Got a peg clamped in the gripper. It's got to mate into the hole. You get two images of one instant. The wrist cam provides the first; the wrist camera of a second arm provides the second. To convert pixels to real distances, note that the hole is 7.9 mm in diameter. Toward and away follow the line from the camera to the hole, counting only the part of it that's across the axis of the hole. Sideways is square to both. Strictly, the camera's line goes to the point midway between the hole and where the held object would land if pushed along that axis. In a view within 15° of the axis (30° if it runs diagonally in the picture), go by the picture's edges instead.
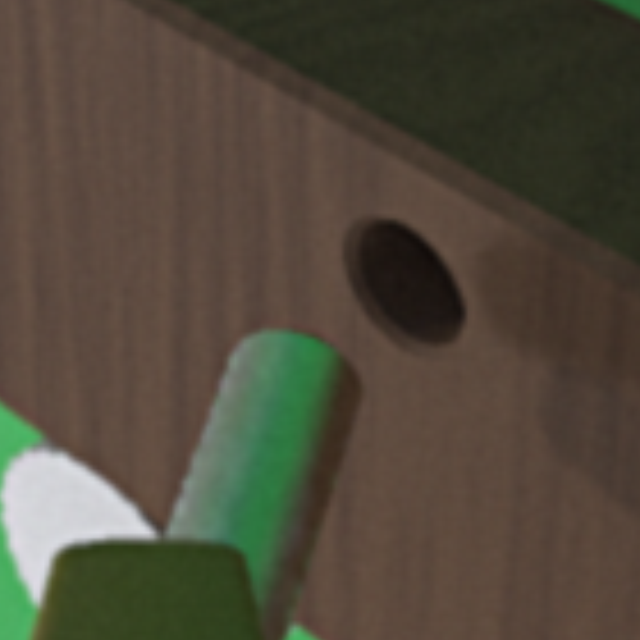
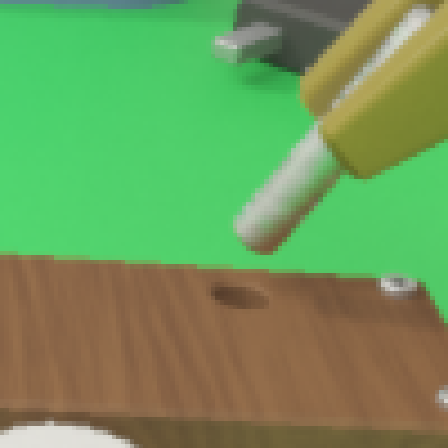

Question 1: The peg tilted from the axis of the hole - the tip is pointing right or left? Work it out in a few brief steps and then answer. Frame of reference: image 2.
Tip at (250, 241)
10 mm back along its center line: (295, 188)
If it were straight, that would be at (262, 173)
The difference has a component of 35.8 px right
At about 7.56 px/mm, that's 35.8 / 7.56 = 4.7 mm
Its back end leans asin(4.7 / 10) = 28° that way, so its tip points left
Answer: Left

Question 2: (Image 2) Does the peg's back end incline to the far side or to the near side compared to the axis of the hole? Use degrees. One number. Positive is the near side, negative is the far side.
2

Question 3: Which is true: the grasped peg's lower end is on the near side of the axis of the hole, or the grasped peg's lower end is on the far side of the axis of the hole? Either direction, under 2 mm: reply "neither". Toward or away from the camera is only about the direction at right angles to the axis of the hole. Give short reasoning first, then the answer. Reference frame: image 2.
Image 2: tip at (250, 241), hole at (241, 294)
Image 1: tip at (303, 361), hole at (403, 287)
Let g be the gap along the axis, d the offset away from image 2's camera, and s the offset to the right in image 2
s ≈ -0.1 mm
In image 2 it looks 7.3 mm out along the axis: 0.9 g + 0.43 d = 7.3
In image 1 it looks 6.6 mm out along the axis: 0.81 g - 0.54 d - 0.22 s = 6.6
Solving: g = 8.1 mm, d = 0.0 mm
Answer: neither
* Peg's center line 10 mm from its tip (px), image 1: (250, 515)
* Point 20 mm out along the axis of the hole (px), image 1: (144, 480)
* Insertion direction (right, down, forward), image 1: [0.70, -0.36, 0.61]
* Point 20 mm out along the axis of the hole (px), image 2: (264, 160)
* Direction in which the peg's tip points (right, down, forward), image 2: [-0.54, 0.67, 0.51]
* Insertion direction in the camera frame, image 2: [-0.09, 0.88, 0.47]
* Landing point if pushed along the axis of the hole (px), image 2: (240, 294)
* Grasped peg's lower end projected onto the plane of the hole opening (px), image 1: (402, 287)
